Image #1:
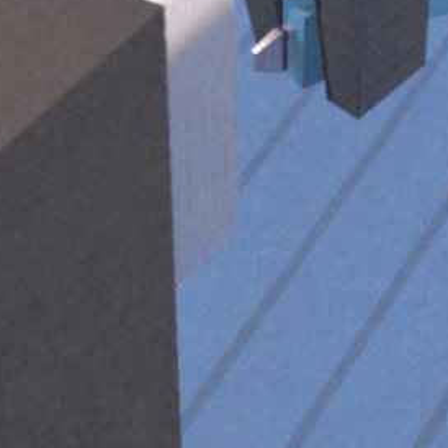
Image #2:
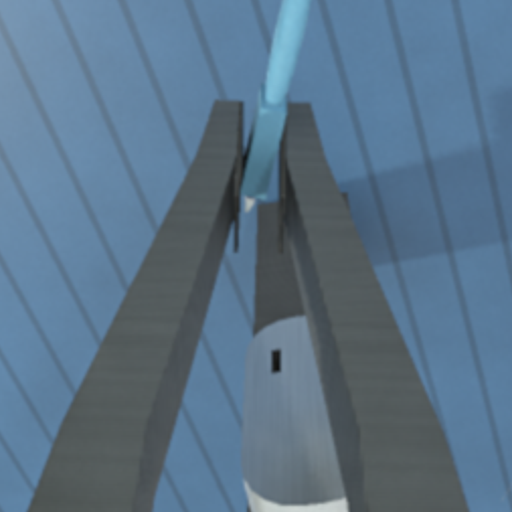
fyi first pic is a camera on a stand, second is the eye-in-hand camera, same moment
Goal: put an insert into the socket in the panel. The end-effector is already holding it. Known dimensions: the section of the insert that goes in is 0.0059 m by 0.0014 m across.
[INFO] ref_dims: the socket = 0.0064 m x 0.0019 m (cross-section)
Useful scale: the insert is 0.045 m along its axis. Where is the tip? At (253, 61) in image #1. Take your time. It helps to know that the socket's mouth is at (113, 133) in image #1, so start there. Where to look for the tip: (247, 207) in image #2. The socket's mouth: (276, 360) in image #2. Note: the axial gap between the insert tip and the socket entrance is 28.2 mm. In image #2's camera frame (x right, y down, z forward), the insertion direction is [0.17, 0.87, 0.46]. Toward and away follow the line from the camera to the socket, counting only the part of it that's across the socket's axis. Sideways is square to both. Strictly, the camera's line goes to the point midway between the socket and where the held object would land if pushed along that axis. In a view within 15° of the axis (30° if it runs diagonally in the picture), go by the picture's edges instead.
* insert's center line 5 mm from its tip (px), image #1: (288, 46)
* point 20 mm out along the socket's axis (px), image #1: (218, 38)
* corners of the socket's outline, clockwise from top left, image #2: (271, 350), (281, 348), (281, 372), (271, 373)
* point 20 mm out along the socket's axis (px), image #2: (258, 274)
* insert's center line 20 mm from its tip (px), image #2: (270, 109)
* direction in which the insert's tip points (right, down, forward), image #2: [-0.21, 0.86, 0.46]
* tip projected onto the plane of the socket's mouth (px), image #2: (272, 328)
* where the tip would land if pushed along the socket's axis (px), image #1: (111, 194)
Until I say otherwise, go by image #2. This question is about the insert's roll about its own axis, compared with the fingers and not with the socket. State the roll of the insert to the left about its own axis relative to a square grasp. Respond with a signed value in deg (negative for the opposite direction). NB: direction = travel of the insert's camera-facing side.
0.0
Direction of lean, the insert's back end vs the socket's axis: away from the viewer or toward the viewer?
toward
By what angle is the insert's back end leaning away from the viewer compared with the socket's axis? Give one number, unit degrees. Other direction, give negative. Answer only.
-3.2
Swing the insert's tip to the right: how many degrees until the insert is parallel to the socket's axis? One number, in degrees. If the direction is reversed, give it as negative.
21.6
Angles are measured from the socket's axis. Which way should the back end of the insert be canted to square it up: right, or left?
It should be canted left.
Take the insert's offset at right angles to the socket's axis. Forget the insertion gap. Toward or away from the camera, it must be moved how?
Toward the camera
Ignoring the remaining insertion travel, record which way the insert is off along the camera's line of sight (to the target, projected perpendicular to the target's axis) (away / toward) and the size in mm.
Away, 9.4 mm
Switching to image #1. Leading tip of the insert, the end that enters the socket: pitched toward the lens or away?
Away
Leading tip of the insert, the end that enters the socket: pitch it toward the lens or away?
Toward the lens
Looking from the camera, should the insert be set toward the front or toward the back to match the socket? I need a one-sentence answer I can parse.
It should be set toward the front.
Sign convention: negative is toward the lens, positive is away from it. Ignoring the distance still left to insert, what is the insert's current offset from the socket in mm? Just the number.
8.1
